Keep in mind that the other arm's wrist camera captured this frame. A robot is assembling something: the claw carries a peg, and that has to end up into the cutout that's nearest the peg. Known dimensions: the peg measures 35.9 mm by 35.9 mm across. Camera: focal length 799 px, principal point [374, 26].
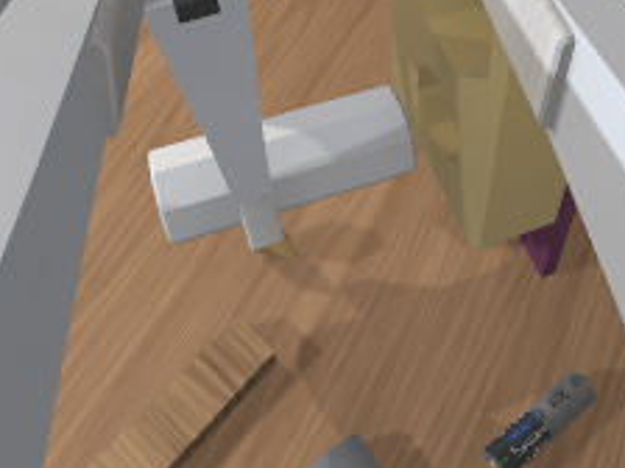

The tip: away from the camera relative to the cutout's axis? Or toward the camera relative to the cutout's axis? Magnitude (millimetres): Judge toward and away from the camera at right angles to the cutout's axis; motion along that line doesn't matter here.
Unclear from this view: probably between 5 mm toward and 13 mm away. I'd look again from closer, or from another side.
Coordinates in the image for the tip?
[401, 128]
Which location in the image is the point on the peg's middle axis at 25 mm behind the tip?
[343, 145]
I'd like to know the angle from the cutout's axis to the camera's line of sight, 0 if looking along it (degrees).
74.5°
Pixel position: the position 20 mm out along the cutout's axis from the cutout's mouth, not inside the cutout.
[392, 128]
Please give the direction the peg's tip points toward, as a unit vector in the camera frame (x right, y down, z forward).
[0.95, -0.25, 0.21]
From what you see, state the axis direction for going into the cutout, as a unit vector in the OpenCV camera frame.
[0.94, -0.27, 0.23]
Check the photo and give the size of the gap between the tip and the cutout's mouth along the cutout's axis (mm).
16 mm
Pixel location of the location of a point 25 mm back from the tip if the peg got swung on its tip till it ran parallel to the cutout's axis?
[344, 146]
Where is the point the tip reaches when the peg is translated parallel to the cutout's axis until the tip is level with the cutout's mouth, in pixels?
[435, 117]
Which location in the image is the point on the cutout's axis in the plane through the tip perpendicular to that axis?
[402, 124]
